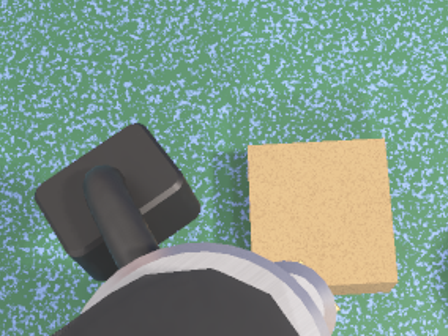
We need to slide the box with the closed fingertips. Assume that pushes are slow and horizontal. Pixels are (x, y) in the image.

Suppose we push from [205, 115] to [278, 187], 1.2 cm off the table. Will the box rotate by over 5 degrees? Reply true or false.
false
